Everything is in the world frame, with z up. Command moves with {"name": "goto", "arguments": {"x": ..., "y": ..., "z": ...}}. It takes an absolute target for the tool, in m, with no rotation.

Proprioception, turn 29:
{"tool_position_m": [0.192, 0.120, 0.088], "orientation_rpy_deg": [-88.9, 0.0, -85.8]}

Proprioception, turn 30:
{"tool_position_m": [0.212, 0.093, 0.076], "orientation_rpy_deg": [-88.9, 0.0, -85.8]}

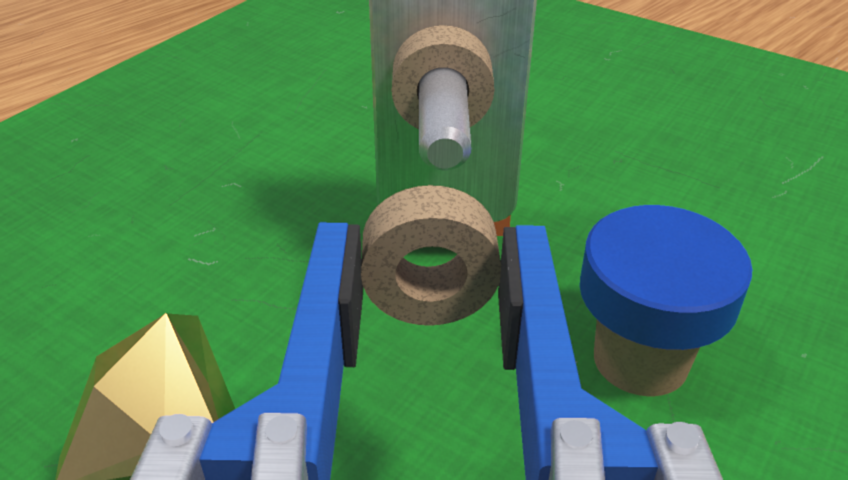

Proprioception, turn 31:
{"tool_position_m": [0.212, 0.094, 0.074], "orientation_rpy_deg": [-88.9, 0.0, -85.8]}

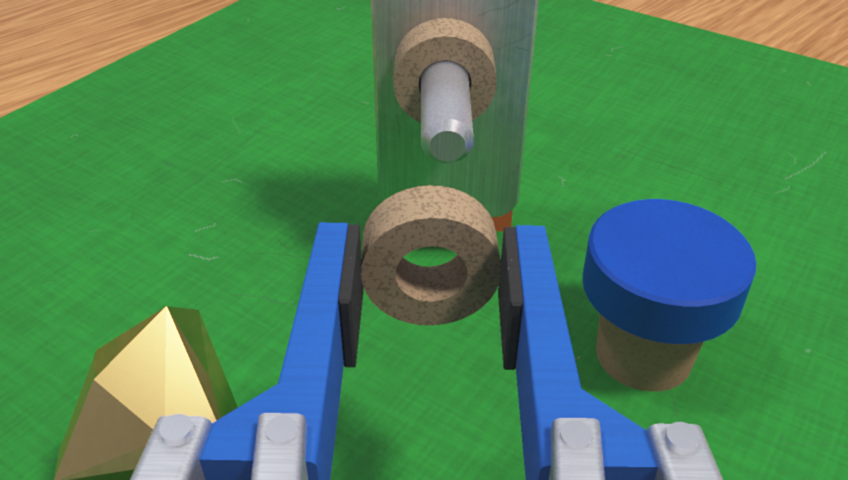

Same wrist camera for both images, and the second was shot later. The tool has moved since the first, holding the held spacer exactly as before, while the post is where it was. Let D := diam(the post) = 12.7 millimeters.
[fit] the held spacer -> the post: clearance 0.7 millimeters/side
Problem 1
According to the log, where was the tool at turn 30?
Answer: [0.212, 0.093, 0.076]
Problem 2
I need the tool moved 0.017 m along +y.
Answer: {"name": "goto", "arguments": {"x": 0.212, "y": 0.111, "z": 0.074}}
